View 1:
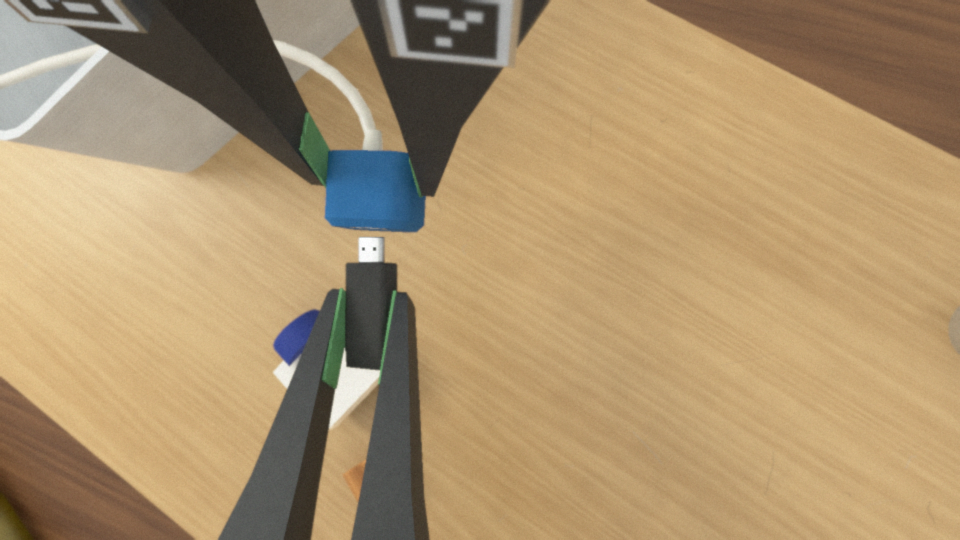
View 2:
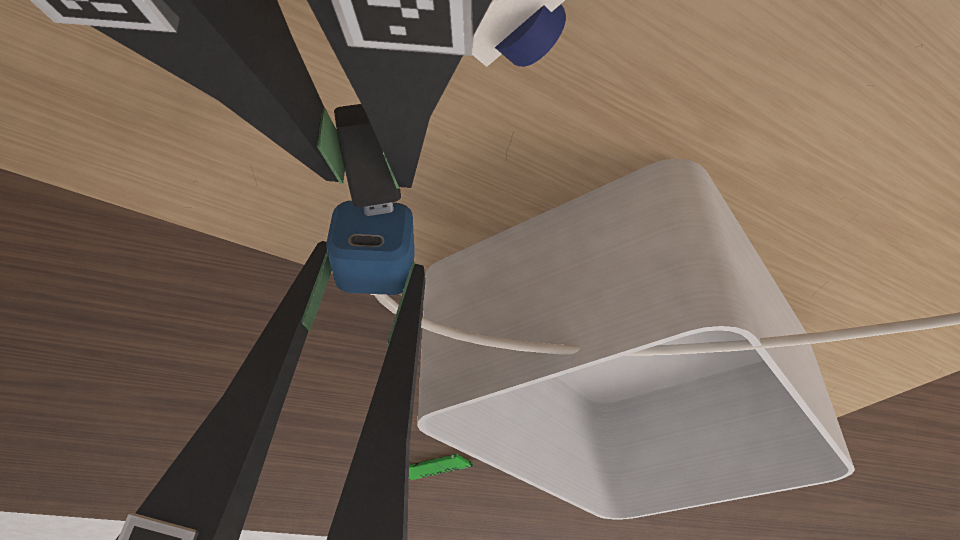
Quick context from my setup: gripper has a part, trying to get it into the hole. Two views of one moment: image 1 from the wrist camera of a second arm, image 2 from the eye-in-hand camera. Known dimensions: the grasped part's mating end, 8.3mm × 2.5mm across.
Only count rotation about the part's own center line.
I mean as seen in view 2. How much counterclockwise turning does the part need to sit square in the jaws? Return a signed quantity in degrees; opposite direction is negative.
-17

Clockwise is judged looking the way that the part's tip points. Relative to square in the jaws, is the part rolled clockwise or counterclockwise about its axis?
counterclockwise

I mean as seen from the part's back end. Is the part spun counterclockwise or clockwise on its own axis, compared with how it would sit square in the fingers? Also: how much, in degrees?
counterclockwise, 17 degrees

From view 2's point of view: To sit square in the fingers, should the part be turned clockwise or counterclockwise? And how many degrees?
clockwise, 17 degrees
